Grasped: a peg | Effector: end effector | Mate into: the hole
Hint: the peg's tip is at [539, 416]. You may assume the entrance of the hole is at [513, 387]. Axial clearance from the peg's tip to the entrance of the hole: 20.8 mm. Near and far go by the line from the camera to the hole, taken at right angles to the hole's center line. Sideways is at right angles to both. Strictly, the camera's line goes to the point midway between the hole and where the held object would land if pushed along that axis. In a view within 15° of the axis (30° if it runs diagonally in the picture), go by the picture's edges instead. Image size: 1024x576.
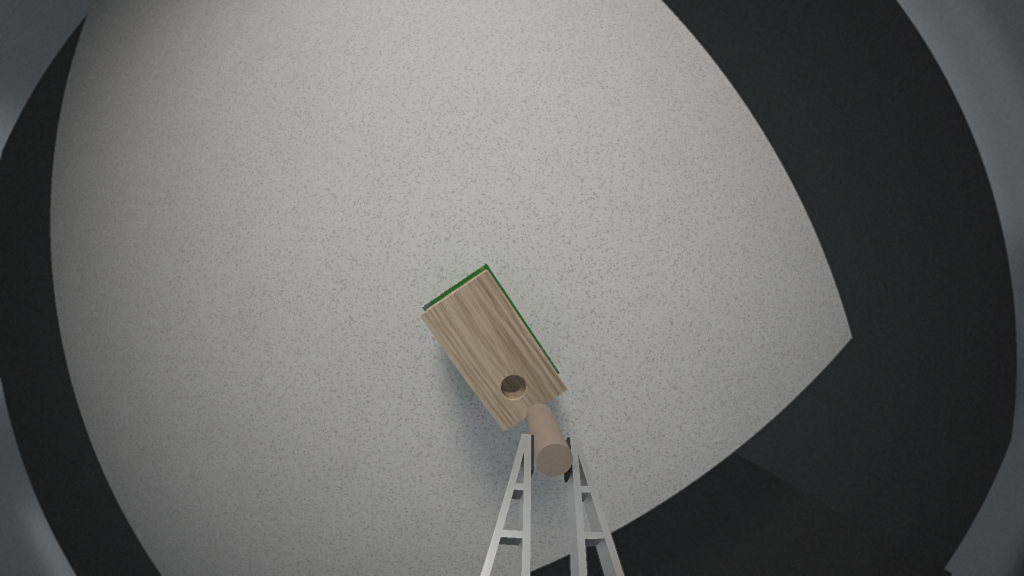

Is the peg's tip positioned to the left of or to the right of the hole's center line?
Right

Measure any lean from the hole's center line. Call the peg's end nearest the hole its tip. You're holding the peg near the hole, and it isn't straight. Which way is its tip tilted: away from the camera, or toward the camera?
away

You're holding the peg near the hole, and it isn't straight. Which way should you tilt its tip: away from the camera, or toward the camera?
toward

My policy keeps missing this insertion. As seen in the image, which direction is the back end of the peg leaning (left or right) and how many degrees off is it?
Left, 2 degrees

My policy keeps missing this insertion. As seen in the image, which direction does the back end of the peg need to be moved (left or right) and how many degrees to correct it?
Right, 2 degrees

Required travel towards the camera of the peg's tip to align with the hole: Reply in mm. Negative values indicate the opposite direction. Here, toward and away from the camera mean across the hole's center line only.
+9.6

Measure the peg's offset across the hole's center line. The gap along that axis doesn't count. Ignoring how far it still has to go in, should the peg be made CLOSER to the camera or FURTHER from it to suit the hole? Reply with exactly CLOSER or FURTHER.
CLOSER

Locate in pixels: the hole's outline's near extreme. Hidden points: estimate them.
[509, 376]

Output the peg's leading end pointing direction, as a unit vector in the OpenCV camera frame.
[-0.04, 0.02, 1.00]

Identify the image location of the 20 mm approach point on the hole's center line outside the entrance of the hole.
[518, 402]

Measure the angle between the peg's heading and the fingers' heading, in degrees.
36

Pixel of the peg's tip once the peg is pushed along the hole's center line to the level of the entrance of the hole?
[531, 400]
